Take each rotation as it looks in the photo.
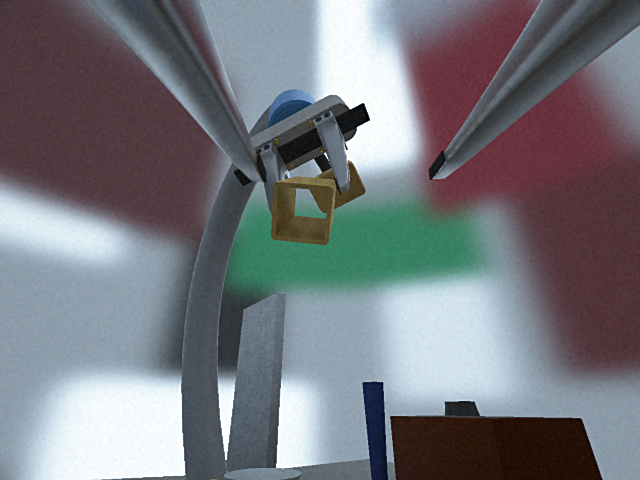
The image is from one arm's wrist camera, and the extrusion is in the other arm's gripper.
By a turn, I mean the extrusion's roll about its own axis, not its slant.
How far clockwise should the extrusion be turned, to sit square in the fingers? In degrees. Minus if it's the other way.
-31.1
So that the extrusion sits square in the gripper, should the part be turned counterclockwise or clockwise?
counterclockwise
